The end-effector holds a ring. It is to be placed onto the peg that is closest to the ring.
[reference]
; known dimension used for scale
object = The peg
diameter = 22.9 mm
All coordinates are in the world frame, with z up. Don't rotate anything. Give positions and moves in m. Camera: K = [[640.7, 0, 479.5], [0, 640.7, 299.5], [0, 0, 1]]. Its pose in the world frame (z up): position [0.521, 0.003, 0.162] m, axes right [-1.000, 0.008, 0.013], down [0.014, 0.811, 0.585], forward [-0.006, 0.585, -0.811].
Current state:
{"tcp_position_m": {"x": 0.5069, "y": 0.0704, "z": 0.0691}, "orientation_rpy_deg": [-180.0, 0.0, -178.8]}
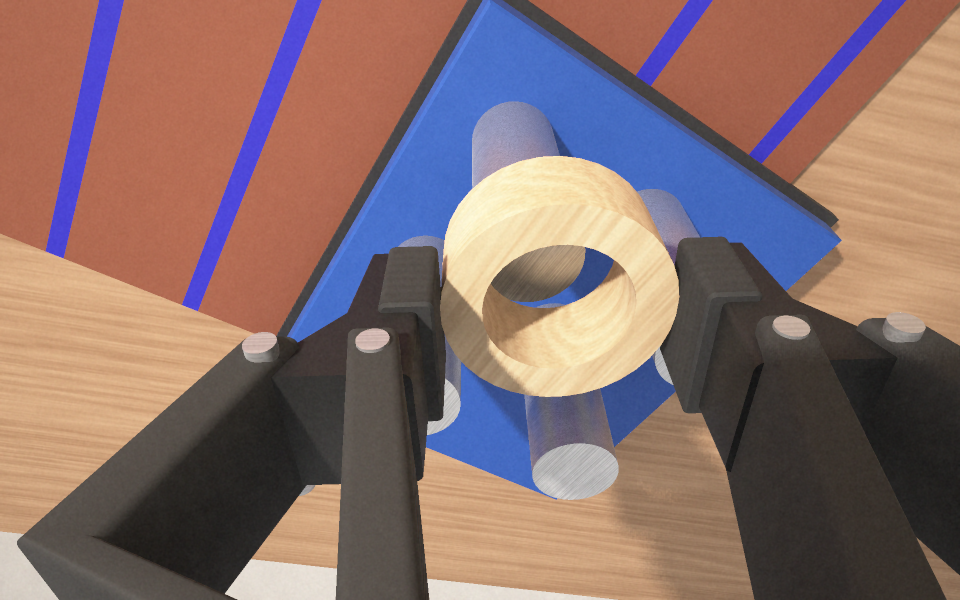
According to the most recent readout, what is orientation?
[-180.0, 0.0, -178.8]
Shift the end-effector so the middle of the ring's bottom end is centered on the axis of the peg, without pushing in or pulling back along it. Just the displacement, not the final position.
{"x": 0.0033, "y": 0.0034, "z": 0.0000}
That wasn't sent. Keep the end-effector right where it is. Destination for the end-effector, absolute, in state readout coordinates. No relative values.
{"x": 0.5069, "y": 0.0704, "z": 0.0691}
